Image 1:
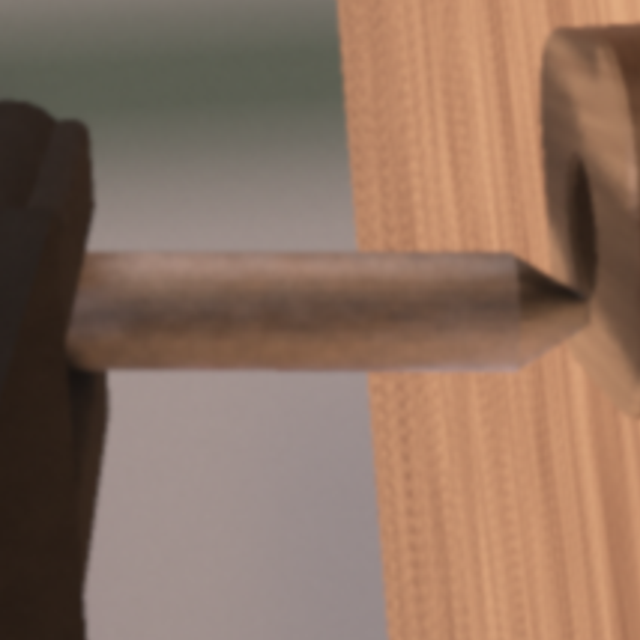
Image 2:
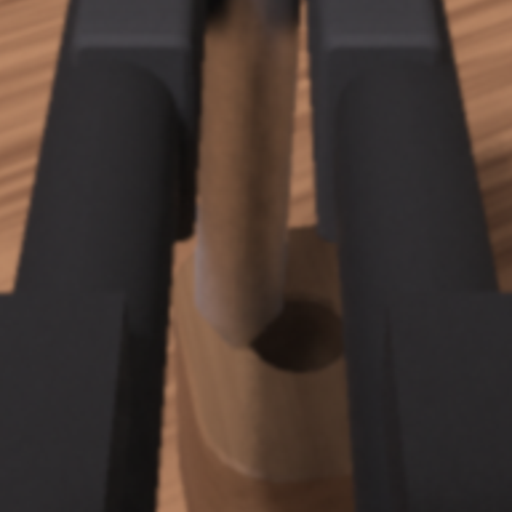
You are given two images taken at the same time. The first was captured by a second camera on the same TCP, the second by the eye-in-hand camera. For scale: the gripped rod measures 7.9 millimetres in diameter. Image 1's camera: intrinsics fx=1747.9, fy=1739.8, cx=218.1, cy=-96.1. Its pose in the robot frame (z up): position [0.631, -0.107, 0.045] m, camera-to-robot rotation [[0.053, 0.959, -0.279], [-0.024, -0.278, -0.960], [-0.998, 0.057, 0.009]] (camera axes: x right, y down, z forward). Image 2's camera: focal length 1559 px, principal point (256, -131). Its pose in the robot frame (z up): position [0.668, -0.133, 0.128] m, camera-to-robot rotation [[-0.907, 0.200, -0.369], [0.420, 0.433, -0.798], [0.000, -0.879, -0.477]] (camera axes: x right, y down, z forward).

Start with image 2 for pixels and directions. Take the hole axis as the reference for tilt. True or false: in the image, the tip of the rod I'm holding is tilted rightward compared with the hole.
False

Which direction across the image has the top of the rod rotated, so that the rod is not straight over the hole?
Right

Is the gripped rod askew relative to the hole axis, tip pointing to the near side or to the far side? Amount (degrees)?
Near side, 3°

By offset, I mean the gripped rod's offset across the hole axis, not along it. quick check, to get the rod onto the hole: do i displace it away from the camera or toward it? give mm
away from the camera, 1.3 mm
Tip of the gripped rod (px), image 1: (584, 311)
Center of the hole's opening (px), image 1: (581, 225)
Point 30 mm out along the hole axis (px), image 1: (136, 250)
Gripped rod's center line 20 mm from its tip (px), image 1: (285, 311)
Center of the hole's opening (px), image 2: (299, 331)
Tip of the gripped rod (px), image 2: (237, 340)
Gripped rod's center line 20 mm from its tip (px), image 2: (245, 158)
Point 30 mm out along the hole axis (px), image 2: (303, 61)
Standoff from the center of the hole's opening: 0.2 mm
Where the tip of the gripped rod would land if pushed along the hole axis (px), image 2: (237, 341)
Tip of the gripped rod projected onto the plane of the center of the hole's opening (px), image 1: (587, 311)

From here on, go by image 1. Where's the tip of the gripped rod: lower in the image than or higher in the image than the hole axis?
Lower

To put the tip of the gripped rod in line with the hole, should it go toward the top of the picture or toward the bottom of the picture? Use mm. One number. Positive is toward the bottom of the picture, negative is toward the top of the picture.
-5.7
